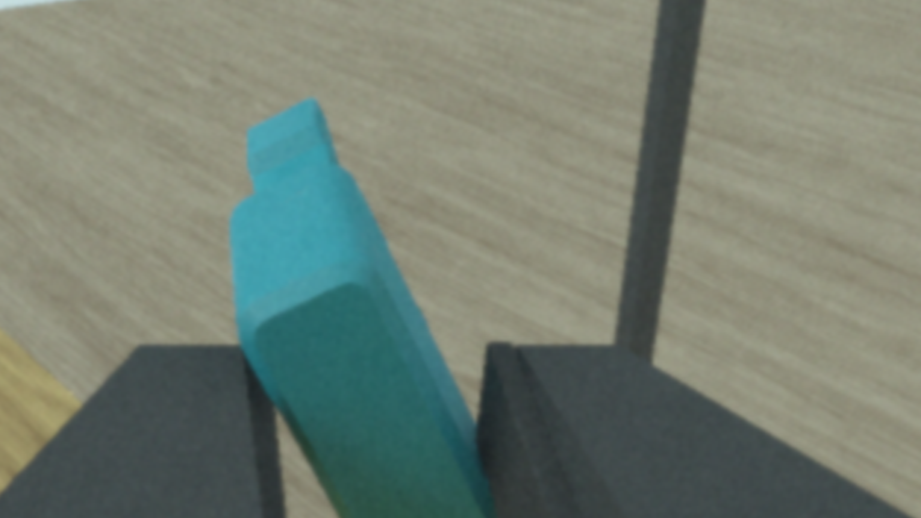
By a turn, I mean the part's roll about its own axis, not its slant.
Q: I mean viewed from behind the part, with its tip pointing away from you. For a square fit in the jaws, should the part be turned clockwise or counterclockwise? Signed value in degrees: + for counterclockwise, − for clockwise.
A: -28
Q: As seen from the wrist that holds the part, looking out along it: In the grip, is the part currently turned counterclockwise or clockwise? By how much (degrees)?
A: 28° counterclockwise
